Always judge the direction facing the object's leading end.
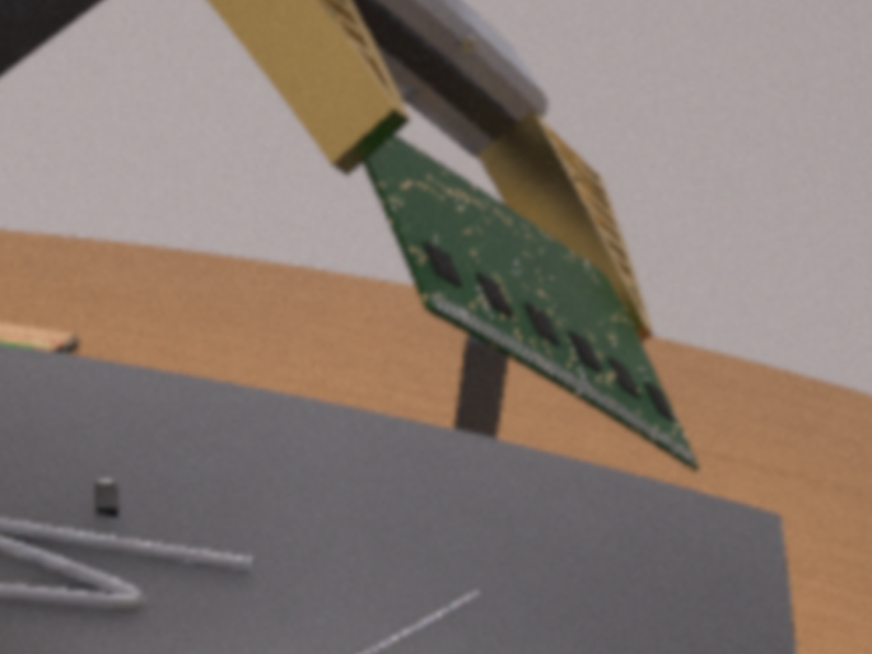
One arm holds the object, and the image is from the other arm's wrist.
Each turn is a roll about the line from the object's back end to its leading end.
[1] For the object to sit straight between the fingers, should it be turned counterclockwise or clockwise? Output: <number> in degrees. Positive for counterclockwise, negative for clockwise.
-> -6
